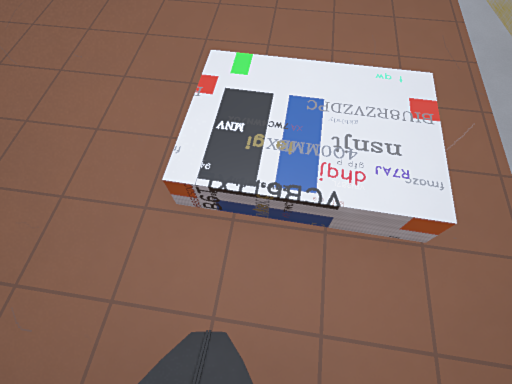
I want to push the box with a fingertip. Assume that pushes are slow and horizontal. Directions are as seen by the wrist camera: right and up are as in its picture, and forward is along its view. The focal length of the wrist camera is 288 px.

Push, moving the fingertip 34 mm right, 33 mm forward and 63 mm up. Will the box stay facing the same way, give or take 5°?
Yes
